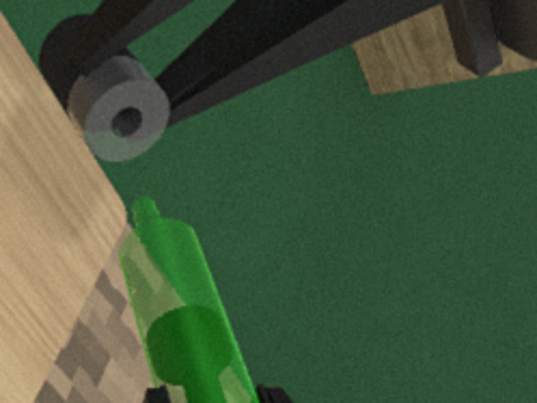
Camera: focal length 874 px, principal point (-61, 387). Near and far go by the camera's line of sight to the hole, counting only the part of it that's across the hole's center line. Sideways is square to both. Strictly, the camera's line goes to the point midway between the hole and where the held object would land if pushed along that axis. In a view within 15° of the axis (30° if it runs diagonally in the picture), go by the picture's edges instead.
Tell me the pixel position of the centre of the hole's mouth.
(126, 122)
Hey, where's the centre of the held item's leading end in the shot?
(143, 205)
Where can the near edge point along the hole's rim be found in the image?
(119, 111)
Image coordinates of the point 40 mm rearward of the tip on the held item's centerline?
(191, 355)
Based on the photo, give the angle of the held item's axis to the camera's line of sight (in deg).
39°
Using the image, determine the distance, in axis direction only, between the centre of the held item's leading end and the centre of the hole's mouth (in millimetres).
28 mm
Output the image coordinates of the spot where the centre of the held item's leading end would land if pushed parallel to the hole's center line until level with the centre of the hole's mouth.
(94, 132)
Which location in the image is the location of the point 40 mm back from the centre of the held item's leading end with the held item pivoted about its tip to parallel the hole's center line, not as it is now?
(235, 345)
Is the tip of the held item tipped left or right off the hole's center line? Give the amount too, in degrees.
right, 9°
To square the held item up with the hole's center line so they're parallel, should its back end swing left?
no
